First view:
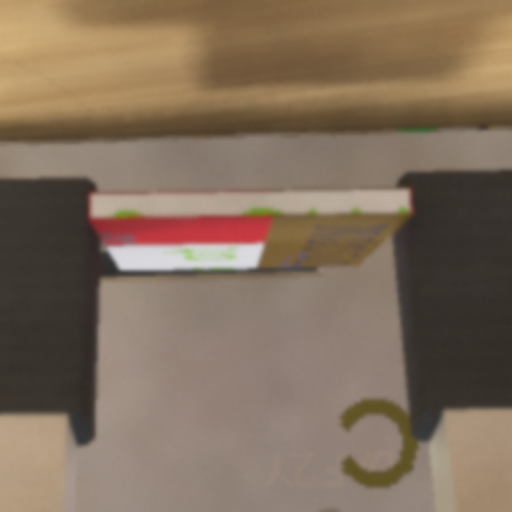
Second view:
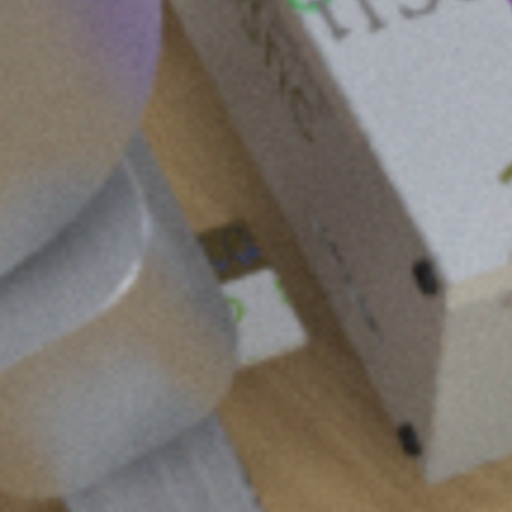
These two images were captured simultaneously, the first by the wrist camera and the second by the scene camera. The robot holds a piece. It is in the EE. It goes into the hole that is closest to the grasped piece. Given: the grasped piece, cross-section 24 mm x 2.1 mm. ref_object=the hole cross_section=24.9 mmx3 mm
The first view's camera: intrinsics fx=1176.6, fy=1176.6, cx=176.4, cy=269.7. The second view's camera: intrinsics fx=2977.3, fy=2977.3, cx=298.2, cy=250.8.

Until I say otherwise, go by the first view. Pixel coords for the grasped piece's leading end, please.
(239, 258)
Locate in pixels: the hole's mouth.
(204, 260)
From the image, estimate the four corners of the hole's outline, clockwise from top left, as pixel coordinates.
(92, 250), (317, 244), (318, 270), (92, 277)
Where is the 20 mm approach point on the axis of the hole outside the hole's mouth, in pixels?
(204, 233)
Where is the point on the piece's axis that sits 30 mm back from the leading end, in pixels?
(249, 207)
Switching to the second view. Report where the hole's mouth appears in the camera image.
(346, 279)
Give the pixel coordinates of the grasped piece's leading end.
(275, 280)
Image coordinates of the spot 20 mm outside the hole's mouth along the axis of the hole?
(227, 321)
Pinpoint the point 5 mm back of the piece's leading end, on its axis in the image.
(245, 290)
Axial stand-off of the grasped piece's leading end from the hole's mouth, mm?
10.5 mm
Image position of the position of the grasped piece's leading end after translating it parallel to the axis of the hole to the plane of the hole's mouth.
(337, 258)
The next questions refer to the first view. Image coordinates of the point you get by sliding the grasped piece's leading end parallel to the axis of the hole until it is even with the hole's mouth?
(236, 270)
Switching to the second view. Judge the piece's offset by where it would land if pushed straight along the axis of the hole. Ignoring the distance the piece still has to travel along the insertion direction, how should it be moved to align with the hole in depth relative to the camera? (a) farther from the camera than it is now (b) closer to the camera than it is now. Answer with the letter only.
b
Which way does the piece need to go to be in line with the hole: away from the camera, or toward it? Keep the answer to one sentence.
It needs to go toward the camera.
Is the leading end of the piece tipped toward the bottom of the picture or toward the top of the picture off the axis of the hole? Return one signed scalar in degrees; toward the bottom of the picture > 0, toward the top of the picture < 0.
0.0
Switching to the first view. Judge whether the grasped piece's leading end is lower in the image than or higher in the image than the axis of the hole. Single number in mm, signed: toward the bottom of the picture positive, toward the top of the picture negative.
1.1
